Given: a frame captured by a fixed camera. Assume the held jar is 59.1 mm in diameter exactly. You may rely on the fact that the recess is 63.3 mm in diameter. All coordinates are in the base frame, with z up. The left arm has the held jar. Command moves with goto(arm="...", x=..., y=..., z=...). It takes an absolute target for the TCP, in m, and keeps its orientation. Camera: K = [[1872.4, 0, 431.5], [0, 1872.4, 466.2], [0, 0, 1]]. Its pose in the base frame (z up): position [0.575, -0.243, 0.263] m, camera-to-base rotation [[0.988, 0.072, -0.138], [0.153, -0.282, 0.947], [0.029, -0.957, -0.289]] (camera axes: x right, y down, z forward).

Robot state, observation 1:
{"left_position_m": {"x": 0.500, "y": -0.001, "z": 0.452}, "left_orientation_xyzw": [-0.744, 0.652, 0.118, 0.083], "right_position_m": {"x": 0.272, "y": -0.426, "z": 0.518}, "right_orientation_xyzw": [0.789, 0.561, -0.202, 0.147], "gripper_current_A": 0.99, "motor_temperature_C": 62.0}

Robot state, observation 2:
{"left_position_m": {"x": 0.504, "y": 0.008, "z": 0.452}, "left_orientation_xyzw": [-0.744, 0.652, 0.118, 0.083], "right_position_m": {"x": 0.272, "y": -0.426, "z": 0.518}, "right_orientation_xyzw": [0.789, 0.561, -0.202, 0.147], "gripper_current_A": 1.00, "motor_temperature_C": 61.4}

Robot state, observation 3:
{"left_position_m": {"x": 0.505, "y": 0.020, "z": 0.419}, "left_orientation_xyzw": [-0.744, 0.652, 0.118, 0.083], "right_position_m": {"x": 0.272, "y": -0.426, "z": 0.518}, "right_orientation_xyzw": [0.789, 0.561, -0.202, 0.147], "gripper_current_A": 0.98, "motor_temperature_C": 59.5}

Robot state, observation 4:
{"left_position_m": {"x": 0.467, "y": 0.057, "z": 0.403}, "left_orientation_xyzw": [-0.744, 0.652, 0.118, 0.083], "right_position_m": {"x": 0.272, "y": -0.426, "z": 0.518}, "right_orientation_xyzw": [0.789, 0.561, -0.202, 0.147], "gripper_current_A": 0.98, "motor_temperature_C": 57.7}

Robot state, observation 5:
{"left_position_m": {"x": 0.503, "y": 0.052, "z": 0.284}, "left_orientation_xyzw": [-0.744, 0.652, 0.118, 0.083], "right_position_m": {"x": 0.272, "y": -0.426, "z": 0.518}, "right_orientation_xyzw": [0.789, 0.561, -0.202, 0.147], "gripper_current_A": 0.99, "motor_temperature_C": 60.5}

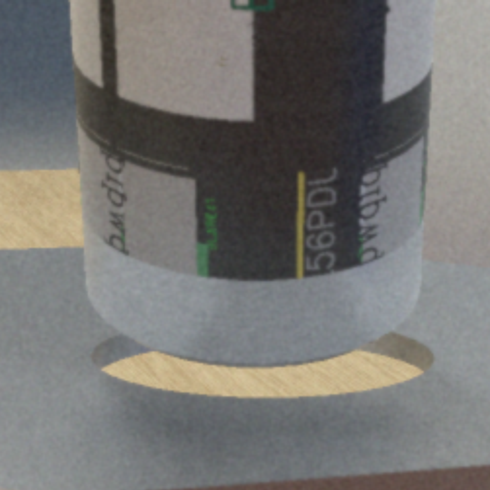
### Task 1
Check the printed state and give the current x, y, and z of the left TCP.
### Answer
{"x": 0.503, "y": 0.052, "z": 0.284}
